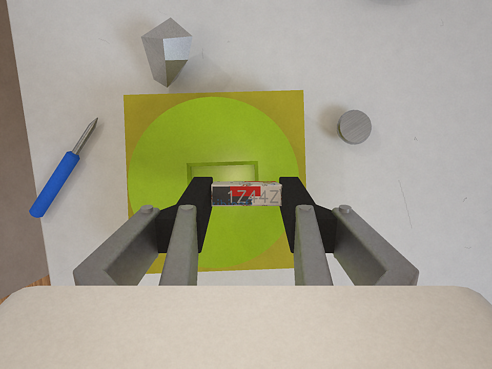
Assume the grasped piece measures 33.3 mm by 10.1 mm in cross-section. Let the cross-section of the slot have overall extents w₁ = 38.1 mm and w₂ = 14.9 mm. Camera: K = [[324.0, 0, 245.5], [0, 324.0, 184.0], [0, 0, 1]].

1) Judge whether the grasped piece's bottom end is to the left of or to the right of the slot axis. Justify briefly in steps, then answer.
Leading end at (244, 190), slot at (222, 177)
Gap along the axis ≈ 14.7 mm
Pushed straight in, it lands at (244, 189)
Its miss has a component of 21.3 px to the right
Scale that way ≈ 1.69 px/mm
Offset = 21.3 / 1.69 = 12.6 mm
Answer: right

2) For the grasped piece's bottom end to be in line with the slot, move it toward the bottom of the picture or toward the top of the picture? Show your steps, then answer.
Leading end at (244, 190), slot at (222, 177)
Gap along the axis ≈ 14.7 mm
Pushed straight in, it lands at (244, 189)
Its miss has a component of 11.5 px toward the bottom of the picture
Scale that way ≈ 1.69 px/mm
Offset = 11.5 / 1.69 = 6.8 mm
Answer: up

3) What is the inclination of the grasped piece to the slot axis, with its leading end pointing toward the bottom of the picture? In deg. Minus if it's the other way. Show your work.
Leading end at (244, 190)
20 mm back along its center line: (246, 194)
If it were straight, that would be at (245, 191)
The difference has a component of 2.3 px toward the bottom of the picture
At about 2.06 px/mm, that's 2.3 / 2.06 = 1.1 mm
Its rear end leans asin(1.1 / 20) = 3° that way, so its leading end points toward the top of the picture
Answer: -3

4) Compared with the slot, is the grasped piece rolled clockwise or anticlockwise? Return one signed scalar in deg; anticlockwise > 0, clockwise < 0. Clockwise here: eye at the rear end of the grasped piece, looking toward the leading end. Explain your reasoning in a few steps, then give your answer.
Across its leading end, its midline runs from (215, 190) to (273, 190)
Matched to the slot, that would run from (215, 191) to (273, 189)
So it's rolled about 2° clockwise
Answer: -2

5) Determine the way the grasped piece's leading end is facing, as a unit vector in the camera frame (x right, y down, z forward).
[-0.04, -0.08, 1.00]

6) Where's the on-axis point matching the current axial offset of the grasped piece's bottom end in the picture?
(221, 177)
